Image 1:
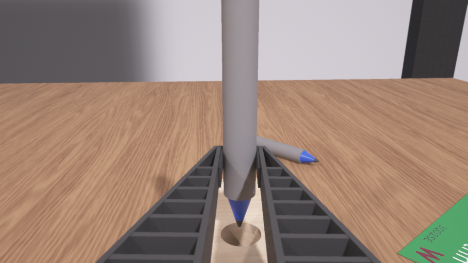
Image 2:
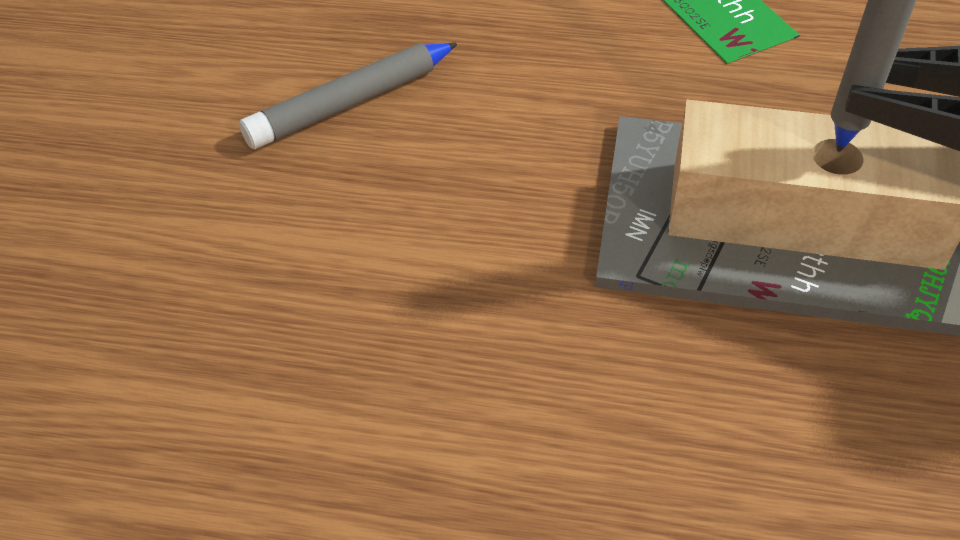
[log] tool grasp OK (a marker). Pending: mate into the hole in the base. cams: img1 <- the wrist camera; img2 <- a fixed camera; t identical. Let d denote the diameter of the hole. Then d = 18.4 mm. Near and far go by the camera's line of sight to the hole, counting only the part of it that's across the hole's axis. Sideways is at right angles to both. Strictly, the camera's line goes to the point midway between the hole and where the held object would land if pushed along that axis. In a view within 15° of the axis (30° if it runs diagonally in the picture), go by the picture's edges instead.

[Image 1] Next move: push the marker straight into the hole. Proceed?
Yes. It's lined up and straight, so push it straight in.
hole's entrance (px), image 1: (240, 233)
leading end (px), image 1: (239, 226)
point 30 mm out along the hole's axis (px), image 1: (241, 173)
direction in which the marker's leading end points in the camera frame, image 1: [0.00, 0.95, 0.31]
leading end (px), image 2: (838, 150)
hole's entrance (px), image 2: (837, 156)
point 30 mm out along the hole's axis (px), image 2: (859, 95)
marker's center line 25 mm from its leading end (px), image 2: (856, 99)
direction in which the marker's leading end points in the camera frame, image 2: [0.02, 0.63, 0.78]
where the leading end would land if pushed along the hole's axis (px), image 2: (836, 157)
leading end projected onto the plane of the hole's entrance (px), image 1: (239, 233)
